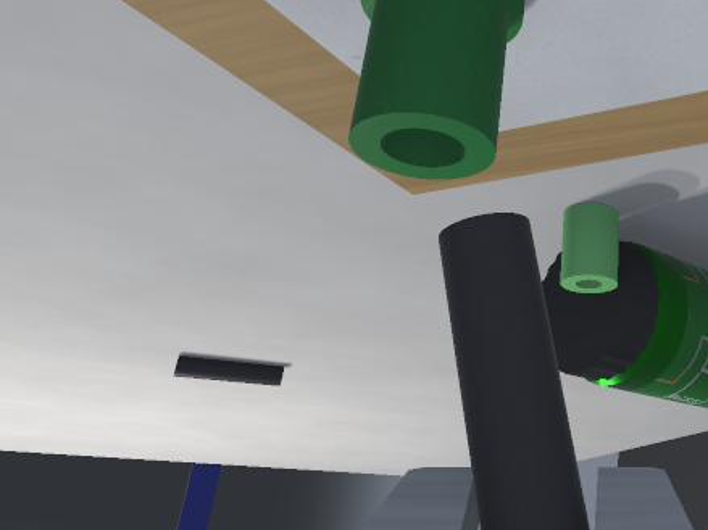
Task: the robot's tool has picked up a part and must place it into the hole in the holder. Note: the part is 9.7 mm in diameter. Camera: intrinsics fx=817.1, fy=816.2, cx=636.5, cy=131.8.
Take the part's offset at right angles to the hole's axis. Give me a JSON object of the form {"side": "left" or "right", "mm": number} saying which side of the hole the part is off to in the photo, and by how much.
{"side": "right", "mm": 8.0}
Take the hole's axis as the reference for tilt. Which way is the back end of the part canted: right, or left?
It's canted right.
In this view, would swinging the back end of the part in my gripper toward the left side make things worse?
No
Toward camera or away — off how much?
12.5 mm toward the camera.
